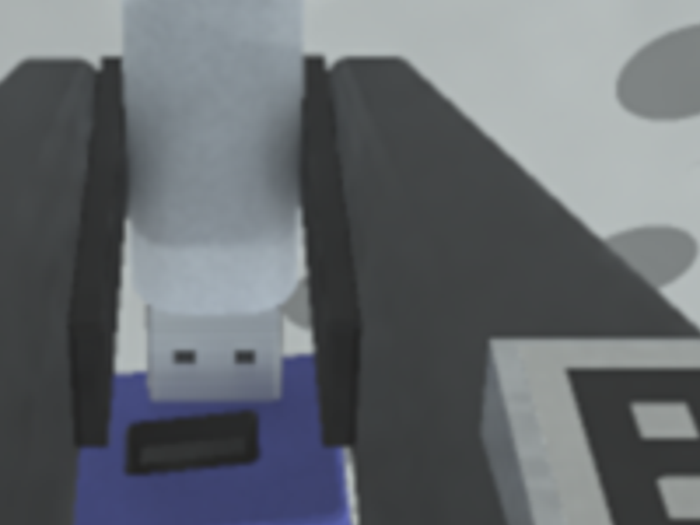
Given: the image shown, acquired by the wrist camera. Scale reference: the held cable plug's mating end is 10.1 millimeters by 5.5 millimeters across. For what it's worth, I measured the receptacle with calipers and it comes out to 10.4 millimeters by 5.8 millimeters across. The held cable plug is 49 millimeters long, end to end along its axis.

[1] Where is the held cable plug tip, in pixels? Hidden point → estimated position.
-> (214, 379)
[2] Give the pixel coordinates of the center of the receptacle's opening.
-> (191, 442)
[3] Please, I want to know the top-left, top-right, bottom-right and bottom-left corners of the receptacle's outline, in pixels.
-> (125, 422), (258, 408), (260, 463), (122, 478)
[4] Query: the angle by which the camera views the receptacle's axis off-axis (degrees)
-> 45°
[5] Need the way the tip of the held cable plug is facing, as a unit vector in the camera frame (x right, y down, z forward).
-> [0.00, 0.87, 0.49]
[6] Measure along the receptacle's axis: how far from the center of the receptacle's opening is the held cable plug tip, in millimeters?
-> 3.1 mm
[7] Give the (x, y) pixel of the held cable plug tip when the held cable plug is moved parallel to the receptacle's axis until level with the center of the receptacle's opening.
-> (220, 409)
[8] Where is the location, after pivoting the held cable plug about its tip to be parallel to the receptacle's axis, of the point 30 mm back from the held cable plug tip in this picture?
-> (153, 49)
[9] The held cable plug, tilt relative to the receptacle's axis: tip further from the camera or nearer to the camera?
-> Nearer
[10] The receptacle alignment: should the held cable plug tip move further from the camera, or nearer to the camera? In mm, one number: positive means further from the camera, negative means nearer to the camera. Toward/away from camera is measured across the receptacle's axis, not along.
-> -2.9
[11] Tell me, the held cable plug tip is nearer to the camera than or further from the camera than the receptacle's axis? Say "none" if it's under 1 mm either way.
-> Further
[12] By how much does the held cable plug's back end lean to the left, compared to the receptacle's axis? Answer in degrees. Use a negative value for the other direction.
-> -8
